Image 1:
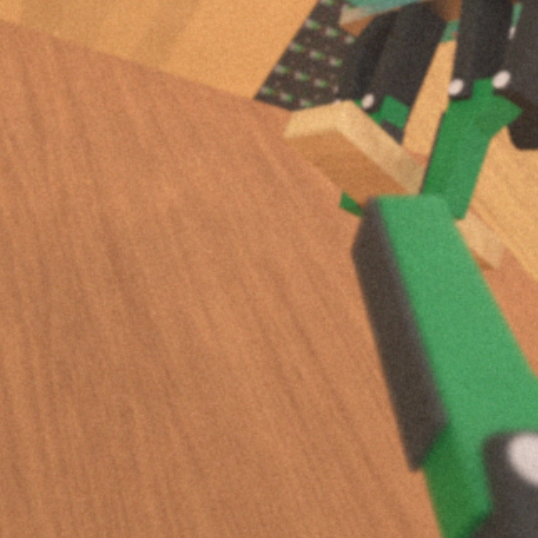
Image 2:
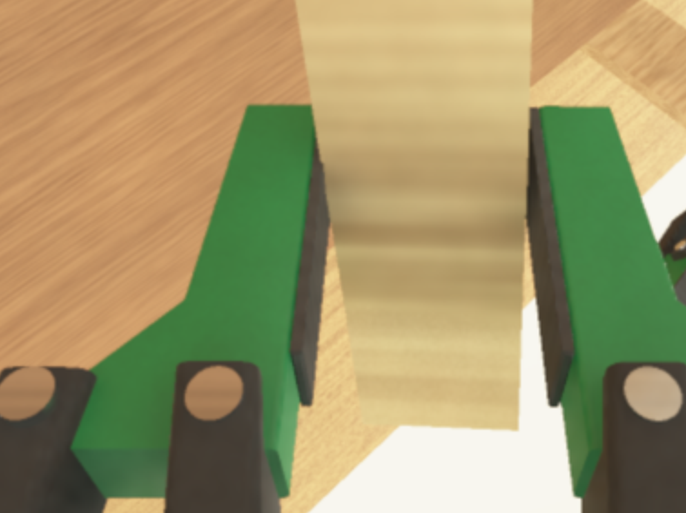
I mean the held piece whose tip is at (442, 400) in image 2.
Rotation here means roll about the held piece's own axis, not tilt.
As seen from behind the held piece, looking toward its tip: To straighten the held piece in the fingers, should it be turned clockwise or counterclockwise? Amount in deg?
5° counterclockwise
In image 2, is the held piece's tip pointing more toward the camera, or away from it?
away
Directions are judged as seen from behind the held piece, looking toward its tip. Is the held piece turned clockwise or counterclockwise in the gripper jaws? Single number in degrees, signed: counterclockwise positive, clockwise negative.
-5
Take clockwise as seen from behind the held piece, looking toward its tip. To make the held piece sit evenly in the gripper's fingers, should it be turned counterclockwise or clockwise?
counterclockwise
